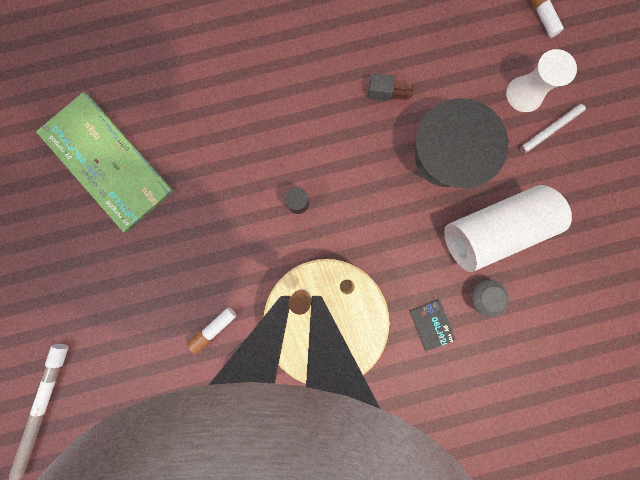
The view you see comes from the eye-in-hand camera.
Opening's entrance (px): (347, 286)
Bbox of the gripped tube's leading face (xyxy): [296, 288, 310, 301]
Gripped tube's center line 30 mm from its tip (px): (300, 301)
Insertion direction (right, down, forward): [0.00, 0.07, 1.00]
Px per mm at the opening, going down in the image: 1.5
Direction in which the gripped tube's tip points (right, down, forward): [0.00, 0.07, 1.00]
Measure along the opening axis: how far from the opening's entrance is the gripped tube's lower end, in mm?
Unclear when looking along the axis: probably 10 to 32 mm. A look from the side would help.
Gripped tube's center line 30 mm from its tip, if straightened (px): (300, 301)
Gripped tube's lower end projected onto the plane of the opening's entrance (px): (305, 292)
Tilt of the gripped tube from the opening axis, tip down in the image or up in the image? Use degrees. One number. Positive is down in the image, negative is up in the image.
0
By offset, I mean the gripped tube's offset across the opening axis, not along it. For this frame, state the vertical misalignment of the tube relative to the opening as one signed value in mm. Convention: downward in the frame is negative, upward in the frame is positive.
-3.6 mm
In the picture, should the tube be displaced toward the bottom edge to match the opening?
No
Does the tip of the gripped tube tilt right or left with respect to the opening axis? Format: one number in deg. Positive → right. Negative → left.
0
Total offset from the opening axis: 29.2 mm
